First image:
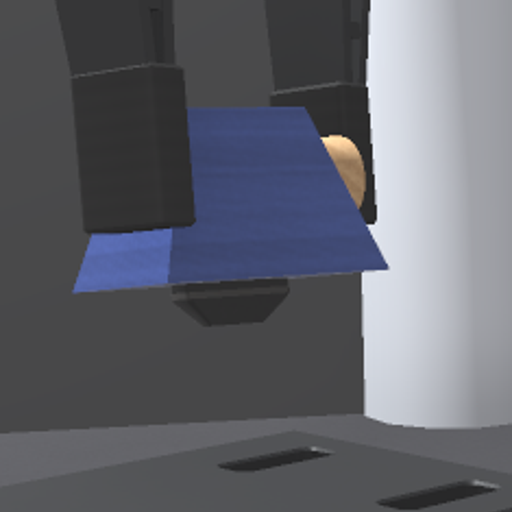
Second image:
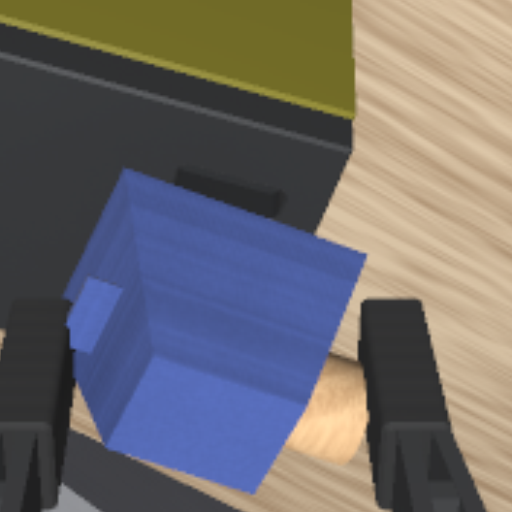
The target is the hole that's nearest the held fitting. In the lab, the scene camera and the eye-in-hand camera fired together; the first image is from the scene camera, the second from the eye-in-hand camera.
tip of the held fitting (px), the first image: [233, 324]
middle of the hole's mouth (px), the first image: [277, 459]
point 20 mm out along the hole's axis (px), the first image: [273, 307]
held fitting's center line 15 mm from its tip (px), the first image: [224, 208]
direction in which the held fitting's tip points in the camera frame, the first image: [0.07, 0.99, 0.09]
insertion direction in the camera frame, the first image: [0.02, 0.98, 0.22]
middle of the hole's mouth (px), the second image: [228, 193]
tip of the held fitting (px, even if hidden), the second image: [207, 258]
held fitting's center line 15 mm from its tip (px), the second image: [206, 344]
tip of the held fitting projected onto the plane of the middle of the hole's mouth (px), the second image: [218, 165]
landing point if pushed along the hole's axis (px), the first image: [238, 457]

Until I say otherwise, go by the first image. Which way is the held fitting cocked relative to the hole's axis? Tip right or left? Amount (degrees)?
3° right

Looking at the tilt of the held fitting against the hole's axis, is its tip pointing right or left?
right

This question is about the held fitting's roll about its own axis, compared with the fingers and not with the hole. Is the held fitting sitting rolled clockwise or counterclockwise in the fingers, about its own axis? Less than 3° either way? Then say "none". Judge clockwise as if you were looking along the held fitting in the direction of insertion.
clockwise

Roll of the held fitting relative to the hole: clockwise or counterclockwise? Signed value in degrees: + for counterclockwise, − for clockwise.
-7

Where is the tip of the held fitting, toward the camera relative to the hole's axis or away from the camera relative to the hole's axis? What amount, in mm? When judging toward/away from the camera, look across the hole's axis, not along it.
2 mm away

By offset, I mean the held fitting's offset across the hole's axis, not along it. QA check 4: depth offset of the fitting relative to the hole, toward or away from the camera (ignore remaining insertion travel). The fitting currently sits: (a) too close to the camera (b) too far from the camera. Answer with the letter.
b

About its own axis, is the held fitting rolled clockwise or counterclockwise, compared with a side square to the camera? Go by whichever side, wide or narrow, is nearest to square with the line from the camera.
counterclockwise

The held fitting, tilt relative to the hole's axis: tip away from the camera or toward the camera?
toward

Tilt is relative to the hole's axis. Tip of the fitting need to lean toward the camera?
No

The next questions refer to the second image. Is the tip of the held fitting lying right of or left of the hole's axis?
left

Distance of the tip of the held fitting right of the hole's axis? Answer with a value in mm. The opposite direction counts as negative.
-2
